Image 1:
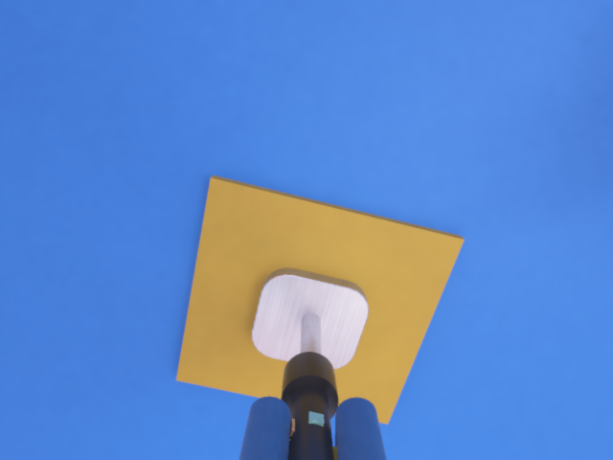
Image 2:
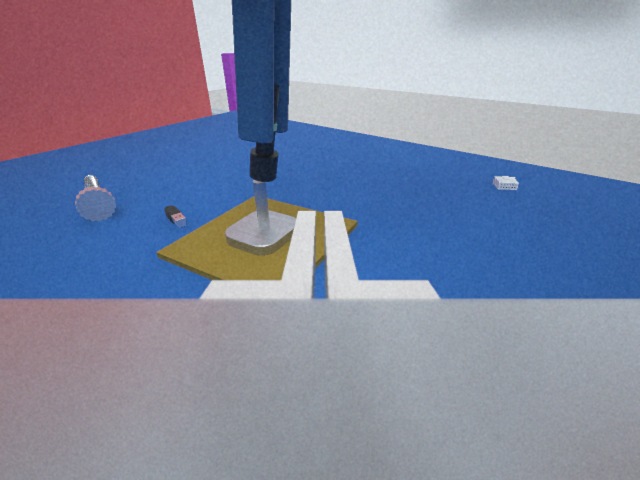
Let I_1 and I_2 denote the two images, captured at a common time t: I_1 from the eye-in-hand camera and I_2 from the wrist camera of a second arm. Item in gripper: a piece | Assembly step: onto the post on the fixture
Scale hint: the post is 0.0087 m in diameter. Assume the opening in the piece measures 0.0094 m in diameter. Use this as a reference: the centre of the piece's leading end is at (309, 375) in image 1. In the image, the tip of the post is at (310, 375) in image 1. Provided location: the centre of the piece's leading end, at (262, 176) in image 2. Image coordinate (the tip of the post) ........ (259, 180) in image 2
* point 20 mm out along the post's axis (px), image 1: (310, 416)
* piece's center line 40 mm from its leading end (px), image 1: (311, 449)
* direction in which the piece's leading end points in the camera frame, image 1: [-0.01, -0.19, 0.98]
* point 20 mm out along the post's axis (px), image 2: (255, 152)
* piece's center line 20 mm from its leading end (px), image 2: (264, 148)
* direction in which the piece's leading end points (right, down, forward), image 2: [-0.16, 0.80, 0.58]
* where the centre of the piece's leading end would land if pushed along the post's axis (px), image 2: (263, 180)
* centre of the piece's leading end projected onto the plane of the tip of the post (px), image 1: (309, 368)
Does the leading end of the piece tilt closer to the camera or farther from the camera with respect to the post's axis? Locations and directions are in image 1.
farther
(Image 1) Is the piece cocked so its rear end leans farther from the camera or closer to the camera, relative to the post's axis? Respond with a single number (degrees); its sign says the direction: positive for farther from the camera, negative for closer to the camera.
-11
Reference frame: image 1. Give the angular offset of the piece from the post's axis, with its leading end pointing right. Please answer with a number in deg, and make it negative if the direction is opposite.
-1
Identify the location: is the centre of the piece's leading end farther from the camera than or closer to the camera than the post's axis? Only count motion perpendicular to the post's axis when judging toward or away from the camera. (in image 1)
closer
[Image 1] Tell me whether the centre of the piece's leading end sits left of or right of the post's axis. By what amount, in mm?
left, 0.6 mm
